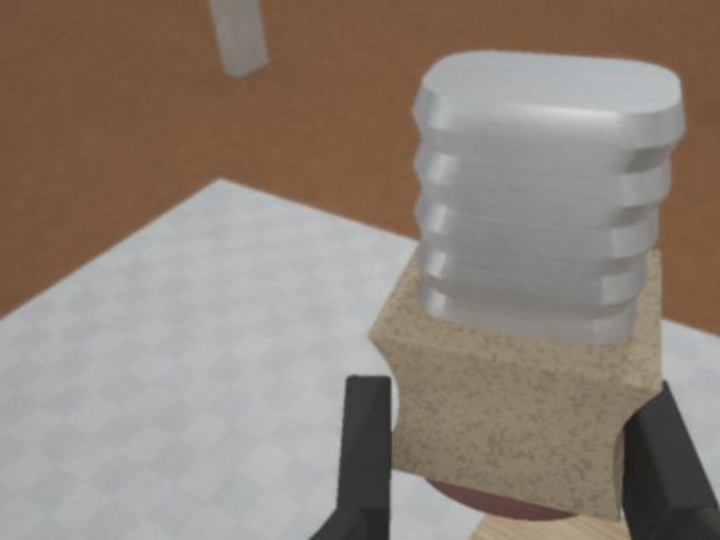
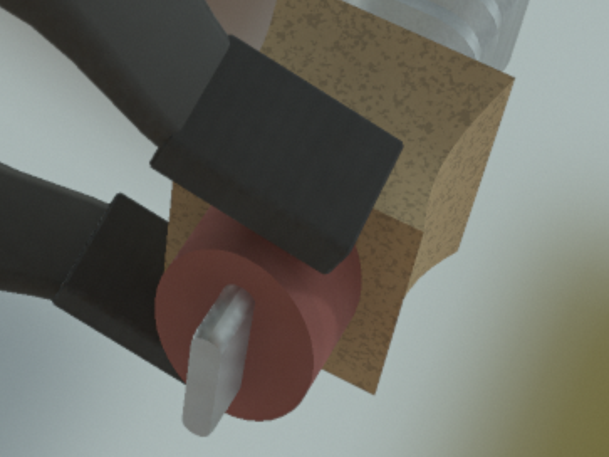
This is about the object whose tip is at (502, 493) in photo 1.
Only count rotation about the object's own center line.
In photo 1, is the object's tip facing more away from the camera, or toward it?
away
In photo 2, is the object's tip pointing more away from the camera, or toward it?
toward
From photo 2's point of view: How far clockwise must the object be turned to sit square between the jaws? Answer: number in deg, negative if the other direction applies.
18
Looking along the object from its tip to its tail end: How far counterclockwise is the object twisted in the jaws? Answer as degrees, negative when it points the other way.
18
